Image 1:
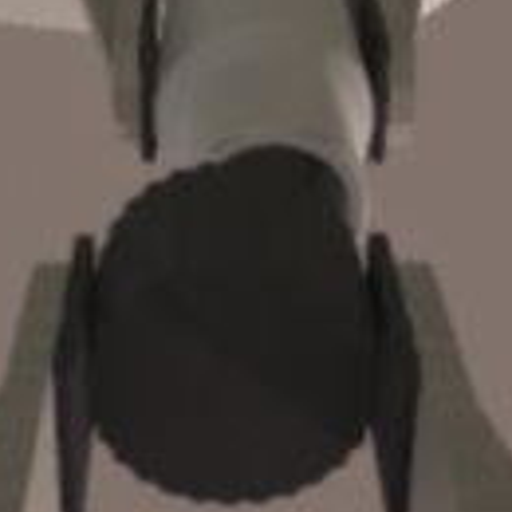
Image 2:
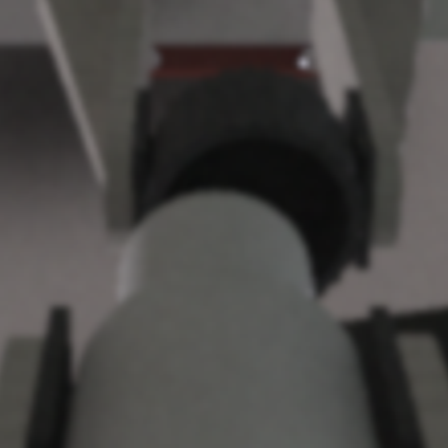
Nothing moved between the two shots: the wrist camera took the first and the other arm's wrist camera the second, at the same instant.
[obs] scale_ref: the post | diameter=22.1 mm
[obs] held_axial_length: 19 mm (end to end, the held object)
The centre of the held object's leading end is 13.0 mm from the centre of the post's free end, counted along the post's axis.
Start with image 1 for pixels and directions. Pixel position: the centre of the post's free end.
(273, 213)
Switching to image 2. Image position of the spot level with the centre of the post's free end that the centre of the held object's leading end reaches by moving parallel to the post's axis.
(259, 274)
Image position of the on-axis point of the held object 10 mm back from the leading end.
(251, 188)
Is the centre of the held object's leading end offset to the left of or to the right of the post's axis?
Right
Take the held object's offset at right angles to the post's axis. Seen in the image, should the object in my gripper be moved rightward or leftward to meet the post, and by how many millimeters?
Leftward, 5.2 mm
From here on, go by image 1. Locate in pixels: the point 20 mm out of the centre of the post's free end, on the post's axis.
(283, 315)
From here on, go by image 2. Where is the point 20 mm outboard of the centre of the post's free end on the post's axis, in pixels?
(212, 199)
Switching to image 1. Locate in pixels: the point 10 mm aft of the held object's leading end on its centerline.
(231, 331)
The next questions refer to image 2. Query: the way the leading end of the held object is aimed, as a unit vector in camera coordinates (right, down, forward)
[0.00, 0.42, -0.91]
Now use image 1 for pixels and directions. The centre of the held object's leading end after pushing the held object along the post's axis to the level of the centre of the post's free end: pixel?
(227, 213)
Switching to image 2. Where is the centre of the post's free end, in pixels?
(214, 275)
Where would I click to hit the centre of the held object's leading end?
(254, 223)
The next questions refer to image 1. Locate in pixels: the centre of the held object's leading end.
(229, 276)
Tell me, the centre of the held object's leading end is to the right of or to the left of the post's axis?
Left
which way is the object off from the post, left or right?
left
